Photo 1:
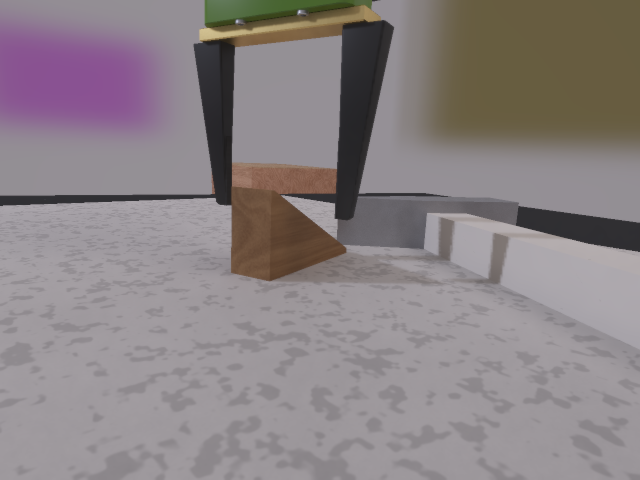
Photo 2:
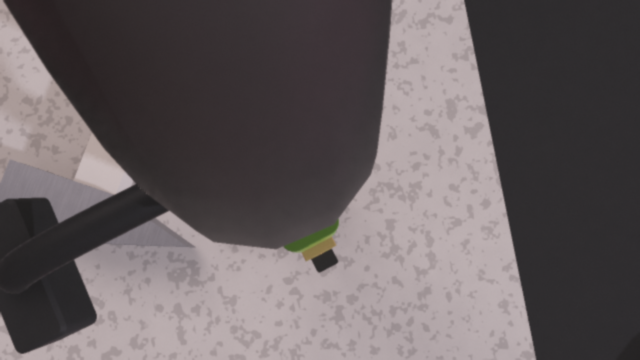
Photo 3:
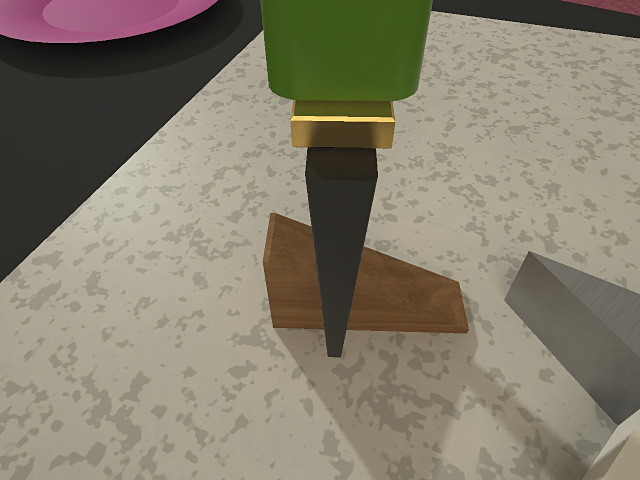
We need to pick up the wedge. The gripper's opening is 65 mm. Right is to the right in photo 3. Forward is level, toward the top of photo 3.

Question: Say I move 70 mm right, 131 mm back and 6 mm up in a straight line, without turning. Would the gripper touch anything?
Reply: No
